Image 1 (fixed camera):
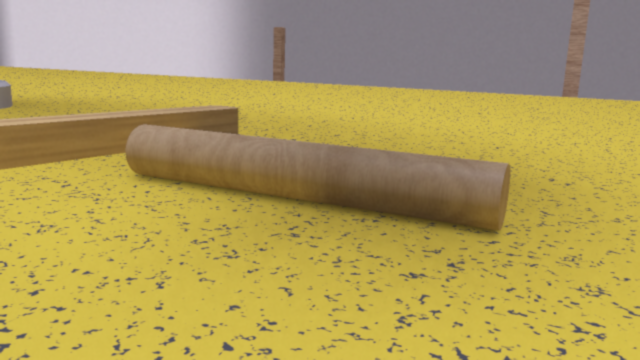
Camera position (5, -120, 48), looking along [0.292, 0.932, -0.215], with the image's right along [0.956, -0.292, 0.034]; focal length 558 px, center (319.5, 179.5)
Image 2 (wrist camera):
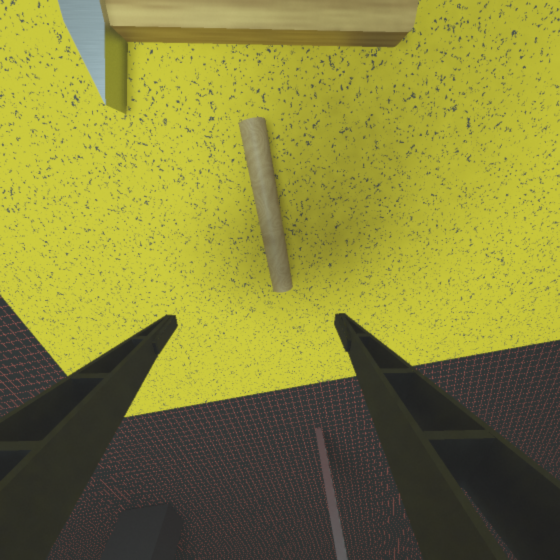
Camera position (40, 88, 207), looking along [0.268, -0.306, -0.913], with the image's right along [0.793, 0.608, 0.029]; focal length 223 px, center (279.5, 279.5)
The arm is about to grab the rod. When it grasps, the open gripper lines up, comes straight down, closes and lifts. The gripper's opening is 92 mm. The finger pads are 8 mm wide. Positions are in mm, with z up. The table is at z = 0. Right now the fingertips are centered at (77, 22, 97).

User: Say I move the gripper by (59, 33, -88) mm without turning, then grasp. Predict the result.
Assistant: A finger hits the rod on the way in.
